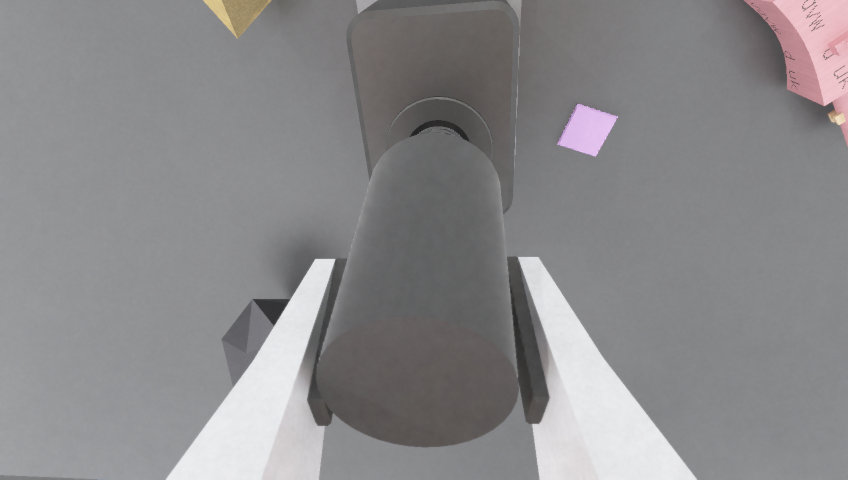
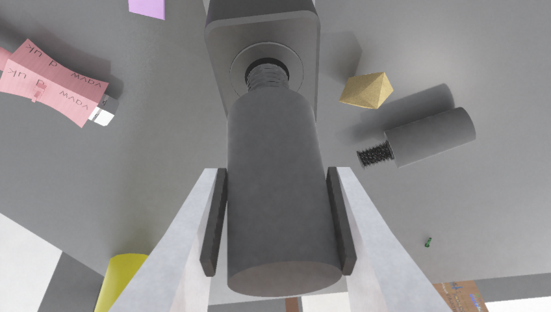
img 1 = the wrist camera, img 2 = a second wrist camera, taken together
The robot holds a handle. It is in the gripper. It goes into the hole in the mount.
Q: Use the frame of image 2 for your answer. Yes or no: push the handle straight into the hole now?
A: Yes. It's lined up and straight, so push it straight in.

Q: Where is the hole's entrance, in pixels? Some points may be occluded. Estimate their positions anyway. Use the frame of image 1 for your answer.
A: (438, 151)

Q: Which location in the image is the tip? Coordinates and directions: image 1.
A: (438, 154)

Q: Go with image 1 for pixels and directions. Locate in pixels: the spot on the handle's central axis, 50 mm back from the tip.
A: (427, 271)

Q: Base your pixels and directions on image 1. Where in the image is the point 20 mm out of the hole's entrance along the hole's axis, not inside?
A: (435, 186)

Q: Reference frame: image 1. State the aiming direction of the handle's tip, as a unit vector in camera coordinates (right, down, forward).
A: [0.06, -0.56, 0.83]

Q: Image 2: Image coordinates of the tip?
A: (267, 80)

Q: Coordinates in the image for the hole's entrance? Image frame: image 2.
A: (267, 77)

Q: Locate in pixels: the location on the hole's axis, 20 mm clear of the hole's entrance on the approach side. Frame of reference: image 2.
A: (270, 111)

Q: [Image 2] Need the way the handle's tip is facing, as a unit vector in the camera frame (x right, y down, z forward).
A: [-0.07, -0.77, 0.64]

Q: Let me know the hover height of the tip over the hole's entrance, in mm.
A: 1.7 mm

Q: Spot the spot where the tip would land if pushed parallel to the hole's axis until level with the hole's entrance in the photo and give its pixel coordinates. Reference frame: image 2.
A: (267, 78)

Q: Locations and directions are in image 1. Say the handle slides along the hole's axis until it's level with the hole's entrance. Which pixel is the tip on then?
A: (438, 151)
